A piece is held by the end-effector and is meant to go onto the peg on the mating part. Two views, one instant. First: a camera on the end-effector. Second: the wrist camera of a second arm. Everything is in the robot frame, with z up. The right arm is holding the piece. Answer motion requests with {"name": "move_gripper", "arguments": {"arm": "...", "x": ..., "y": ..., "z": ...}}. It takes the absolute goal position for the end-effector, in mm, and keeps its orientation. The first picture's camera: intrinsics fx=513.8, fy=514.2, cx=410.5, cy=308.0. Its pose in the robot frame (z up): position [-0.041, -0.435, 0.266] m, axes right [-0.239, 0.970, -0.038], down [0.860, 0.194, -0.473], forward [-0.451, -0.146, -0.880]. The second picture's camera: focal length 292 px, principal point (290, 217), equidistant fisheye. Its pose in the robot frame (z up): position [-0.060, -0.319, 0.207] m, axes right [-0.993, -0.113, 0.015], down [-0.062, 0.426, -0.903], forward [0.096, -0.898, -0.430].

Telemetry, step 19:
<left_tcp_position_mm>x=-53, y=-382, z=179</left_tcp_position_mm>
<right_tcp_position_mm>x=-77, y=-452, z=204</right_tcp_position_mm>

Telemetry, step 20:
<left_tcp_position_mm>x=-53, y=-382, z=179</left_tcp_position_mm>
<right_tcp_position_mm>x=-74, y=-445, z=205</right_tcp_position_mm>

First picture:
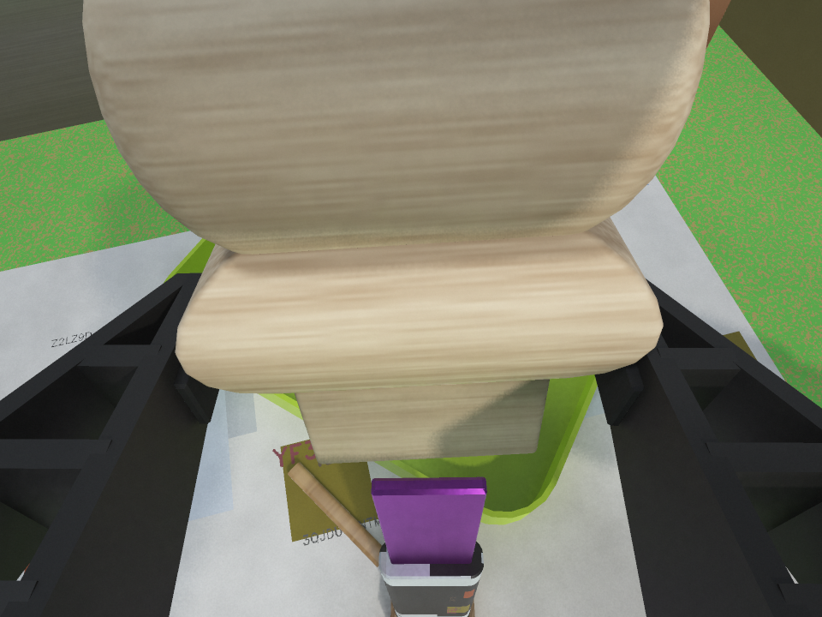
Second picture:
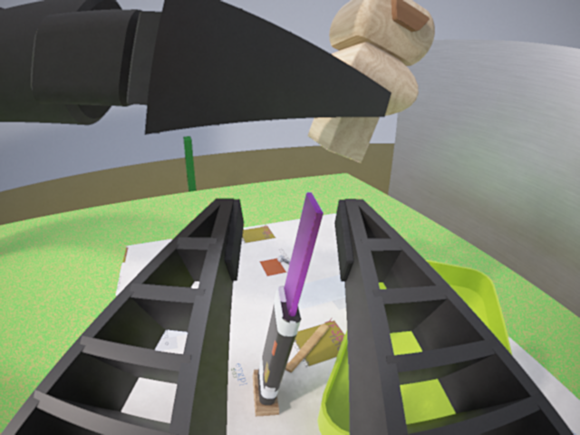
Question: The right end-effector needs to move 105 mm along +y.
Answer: {"name": "move_gripper", "arguments": {"arm": "right", "x": -74, "y": -340, "z": 205}}
